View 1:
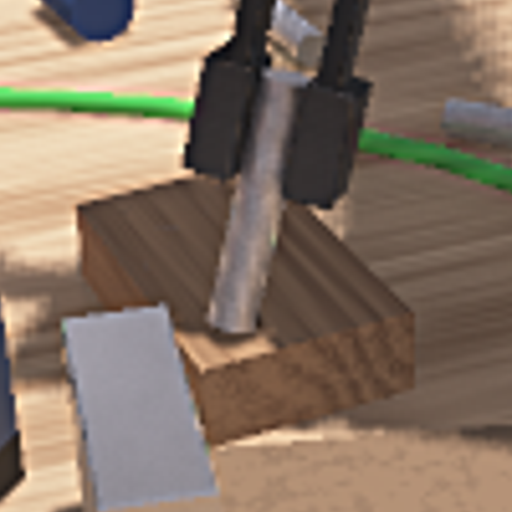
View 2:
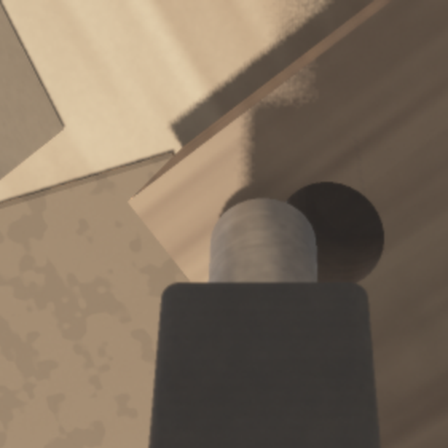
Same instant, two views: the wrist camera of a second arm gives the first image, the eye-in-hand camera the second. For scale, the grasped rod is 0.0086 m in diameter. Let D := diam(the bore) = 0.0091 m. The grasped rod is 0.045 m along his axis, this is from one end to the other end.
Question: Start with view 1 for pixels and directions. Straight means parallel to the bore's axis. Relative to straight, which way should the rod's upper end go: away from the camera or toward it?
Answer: Its upper end should go toward the camera.

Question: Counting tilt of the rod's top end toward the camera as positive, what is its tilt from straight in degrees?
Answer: -9°

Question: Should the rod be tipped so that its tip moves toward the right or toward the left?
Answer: Its tip should move toward the right.

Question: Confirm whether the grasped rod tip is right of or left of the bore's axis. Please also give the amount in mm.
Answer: 1.1 mm left

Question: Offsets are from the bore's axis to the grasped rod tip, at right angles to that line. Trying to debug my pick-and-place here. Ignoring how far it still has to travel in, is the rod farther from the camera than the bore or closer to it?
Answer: Closer

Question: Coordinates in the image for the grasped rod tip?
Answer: [231, 322]

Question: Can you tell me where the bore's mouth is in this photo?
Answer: [237, 318]

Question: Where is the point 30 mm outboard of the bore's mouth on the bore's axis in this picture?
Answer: [227, 168]

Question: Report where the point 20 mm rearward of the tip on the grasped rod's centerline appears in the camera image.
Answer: [255, 216]

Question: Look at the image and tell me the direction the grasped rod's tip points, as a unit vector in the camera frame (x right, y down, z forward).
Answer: [-0.19, 0.91, 0.37]

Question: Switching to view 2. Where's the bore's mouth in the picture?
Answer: [329, 235]

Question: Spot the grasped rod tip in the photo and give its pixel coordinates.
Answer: [263, 245]

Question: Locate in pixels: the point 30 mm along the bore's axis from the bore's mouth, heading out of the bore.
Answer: [240, 375]

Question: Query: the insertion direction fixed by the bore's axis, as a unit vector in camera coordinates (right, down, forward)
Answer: [0.23, -0.43, 0.87]

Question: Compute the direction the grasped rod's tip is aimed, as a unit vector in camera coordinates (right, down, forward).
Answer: [0.00, -0.62, 0.79]

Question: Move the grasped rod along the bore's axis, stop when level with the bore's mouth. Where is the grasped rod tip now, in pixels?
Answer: [269, 236]

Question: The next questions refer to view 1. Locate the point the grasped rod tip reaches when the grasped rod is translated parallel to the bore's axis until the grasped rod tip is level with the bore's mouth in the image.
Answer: [231, 334]

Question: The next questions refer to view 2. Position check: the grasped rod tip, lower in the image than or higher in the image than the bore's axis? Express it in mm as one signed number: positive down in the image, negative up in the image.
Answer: 0.4
